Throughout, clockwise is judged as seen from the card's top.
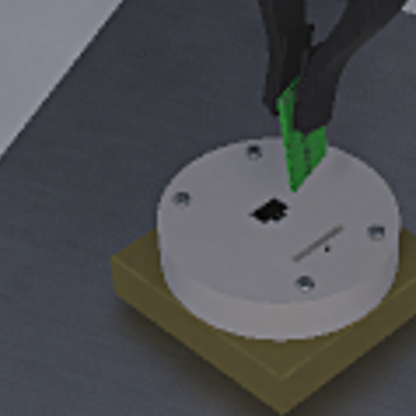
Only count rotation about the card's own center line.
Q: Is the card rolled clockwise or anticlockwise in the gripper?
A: Anticlockwise
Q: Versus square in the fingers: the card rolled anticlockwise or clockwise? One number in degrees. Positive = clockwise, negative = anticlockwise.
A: -17
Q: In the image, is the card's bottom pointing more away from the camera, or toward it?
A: Away
